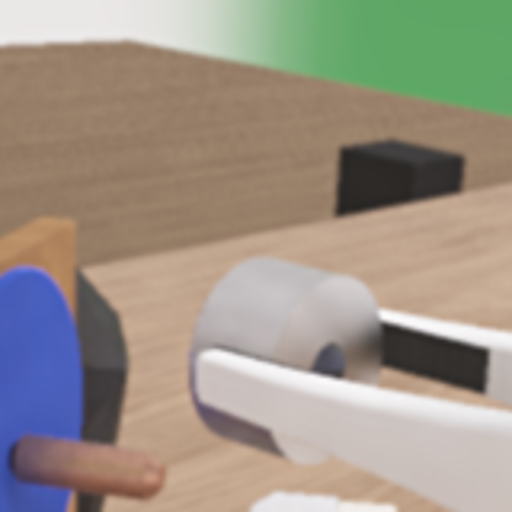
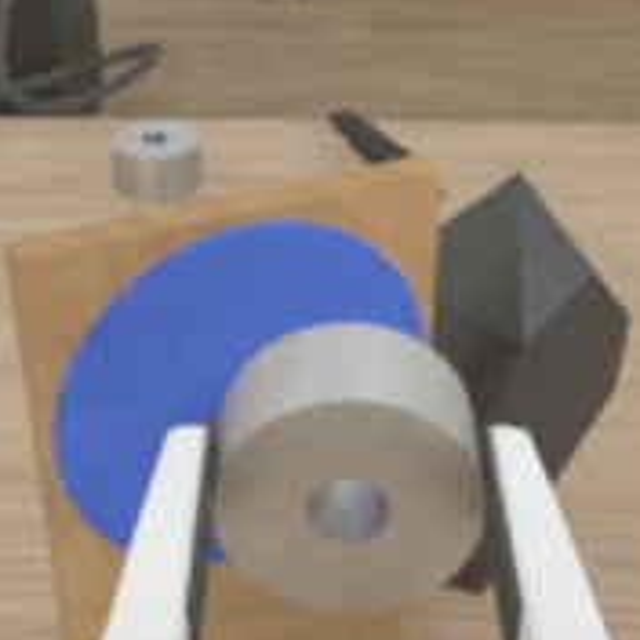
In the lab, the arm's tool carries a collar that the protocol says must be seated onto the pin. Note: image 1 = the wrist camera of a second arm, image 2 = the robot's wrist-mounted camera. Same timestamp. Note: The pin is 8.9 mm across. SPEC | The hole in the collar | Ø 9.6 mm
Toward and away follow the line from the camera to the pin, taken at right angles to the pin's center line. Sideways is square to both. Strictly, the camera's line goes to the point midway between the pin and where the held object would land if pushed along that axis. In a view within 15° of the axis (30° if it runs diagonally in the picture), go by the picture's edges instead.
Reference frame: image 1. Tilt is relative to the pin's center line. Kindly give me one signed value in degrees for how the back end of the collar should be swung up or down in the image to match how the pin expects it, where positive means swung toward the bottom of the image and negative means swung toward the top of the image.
-7.7°
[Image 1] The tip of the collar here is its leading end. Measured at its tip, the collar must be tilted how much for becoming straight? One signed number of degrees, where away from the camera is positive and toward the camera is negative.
-24.4°
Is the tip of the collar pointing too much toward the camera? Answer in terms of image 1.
No
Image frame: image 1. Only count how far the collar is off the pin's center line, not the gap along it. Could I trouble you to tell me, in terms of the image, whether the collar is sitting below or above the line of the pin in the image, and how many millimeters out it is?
Above, 24 mm
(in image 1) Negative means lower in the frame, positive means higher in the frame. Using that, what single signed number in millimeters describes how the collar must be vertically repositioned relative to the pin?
-24 mm
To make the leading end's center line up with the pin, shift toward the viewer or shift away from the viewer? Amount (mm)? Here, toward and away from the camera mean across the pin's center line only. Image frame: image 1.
11 mm away
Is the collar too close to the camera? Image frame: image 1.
Yes.
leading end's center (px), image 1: [250, 349]
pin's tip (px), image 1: [161, 478]
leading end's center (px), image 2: [345, 429]
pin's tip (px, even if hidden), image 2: [307, 513]
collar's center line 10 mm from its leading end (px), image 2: [347, 478]
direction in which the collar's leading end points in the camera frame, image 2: [0.02, -0.56, 0.83]
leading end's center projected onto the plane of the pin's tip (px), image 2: [294, 366]
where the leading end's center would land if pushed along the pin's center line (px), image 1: [161, 337]
